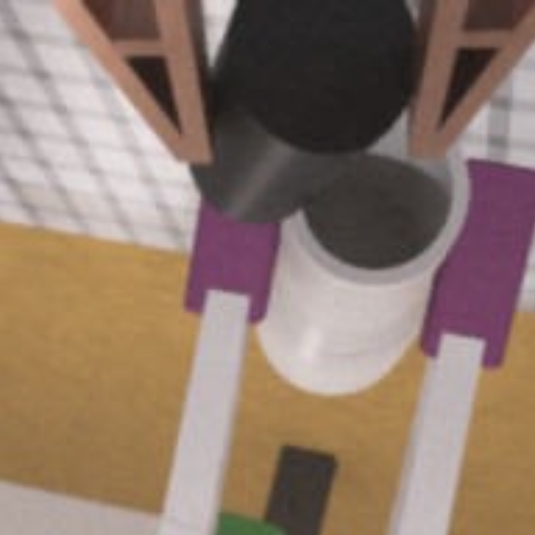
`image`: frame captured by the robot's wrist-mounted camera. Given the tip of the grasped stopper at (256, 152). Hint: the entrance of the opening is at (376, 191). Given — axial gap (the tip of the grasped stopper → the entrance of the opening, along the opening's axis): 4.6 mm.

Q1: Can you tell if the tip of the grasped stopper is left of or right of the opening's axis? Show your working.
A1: Tip at (256, 152), opening at (376, 191)
Gap along the axis ≈ 4.6 mm
Pushed straight in, it lands at (255, 165)
Its miss has a component of 123.7 px left
Scale that way ≈ 9.36 px/mm
Offset = 123.7 / 9.36 = 13.2 mm
=> left
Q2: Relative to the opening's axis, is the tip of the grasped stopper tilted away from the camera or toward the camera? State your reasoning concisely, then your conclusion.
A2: Tip at (256, 152)
20 mm back along its center line: (304, 81)
If it were straight, that would be at (257, 80)
The difference has a component of 8.9 px away from the camera
At about 11.91 px/mm, that's 8.9 / 11.91 = 0.7 mm
Its tail end leans asin(0.7 / 20) = 2° that way, so its tip points toward the camera
=> toward
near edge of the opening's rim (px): (362, 269)
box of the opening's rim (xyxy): [300, 112, 453, 269]
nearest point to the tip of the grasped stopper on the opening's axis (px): (381, 178)
